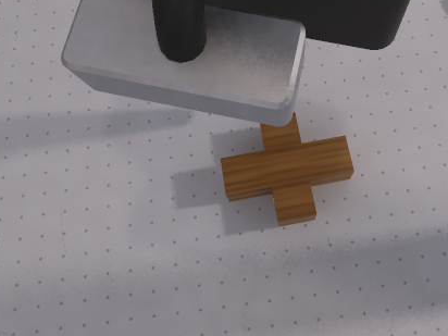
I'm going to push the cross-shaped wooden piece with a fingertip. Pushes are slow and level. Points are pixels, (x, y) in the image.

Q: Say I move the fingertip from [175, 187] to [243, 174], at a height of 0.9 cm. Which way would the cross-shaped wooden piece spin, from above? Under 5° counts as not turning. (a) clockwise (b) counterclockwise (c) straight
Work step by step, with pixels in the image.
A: In the image, it goes mostly right.
The center of mass is at [286, 169].
The push's line passes through the center of mass.
Pushing right, through the center of mass, slides it with almost no turn.
Answer: c
